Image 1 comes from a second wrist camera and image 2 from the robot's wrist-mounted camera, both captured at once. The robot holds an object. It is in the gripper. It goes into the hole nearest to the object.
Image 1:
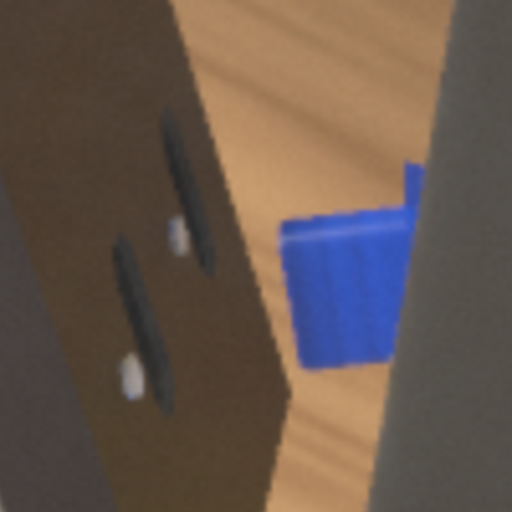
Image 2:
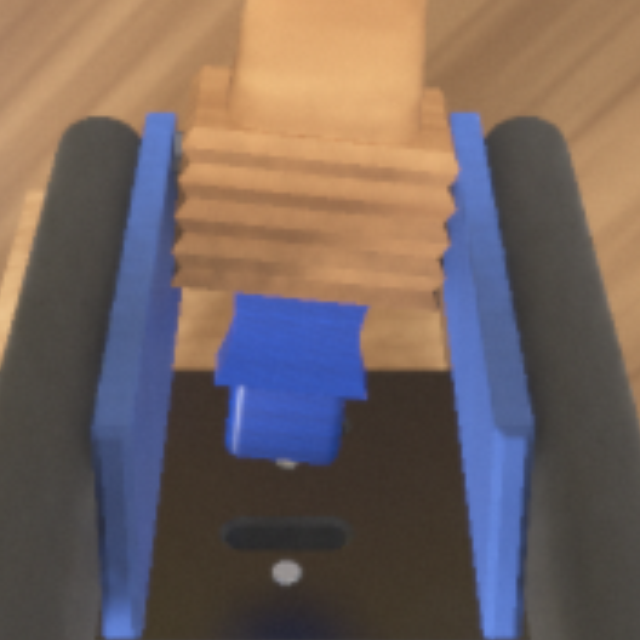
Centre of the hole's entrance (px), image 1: (145, 326)
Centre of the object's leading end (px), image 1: (290, 297)
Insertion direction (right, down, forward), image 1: [-0.98, 0.18, 0.09]
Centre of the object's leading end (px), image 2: (281, 452)
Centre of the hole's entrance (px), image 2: (286, 533)
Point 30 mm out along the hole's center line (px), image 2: (284, 183)
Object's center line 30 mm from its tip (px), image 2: (327, 73)
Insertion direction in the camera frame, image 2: [0.00, 0.89, 0.45]
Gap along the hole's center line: 8 mm
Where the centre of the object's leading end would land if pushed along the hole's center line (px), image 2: (282, 535)
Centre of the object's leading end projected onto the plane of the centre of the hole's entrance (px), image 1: (142, 323)
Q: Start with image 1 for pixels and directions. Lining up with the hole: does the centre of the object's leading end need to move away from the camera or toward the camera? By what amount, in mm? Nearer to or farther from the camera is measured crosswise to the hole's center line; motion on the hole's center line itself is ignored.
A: 0 mm
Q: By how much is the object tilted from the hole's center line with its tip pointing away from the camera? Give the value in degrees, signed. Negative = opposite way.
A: -7
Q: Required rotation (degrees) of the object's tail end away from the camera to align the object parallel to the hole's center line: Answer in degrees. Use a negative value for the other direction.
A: -7
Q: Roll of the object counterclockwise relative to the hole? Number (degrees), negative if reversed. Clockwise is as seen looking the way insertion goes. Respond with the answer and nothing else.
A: 0
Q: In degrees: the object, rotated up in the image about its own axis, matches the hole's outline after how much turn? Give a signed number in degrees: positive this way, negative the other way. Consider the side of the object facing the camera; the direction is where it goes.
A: 0
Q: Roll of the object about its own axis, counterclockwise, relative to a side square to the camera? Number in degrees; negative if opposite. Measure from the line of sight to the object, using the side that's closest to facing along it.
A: +29
